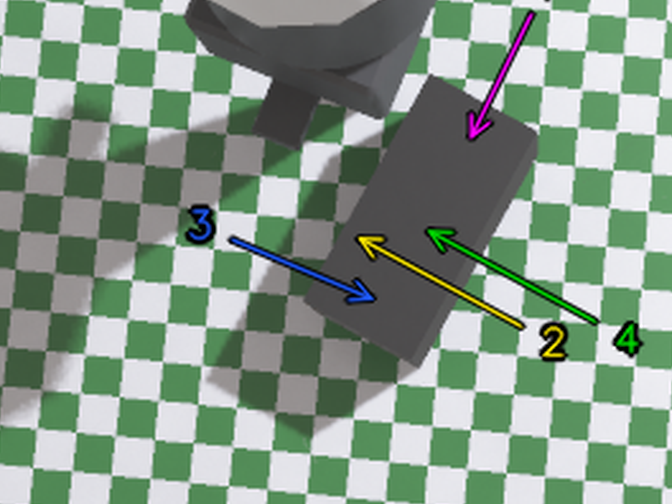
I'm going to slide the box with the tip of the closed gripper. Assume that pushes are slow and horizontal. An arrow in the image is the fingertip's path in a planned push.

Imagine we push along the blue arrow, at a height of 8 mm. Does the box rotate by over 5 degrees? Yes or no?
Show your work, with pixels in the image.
The push goes from [232, 239] to [371, 298].
In the image, it goes mostly right.
The center of mass is at [424, 225]. Projected to the push's height, it's at [426, 230].
The push's line passes below the center of mass.
Pushing right, below the center of mass, turns it counterclockwise.
Answer: Yes
